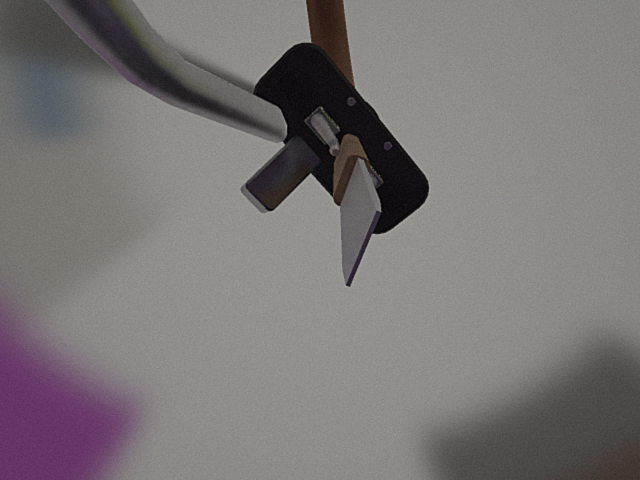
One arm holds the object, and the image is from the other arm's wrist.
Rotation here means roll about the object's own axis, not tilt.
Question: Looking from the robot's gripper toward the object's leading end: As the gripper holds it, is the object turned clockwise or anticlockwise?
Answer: Clockwise

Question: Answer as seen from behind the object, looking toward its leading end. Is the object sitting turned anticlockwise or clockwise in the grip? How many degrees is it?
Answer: Clockwise, 29°

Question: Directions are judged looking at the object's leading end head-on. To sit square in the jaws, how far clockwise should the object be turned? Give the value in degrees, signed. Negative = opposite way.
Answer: +29
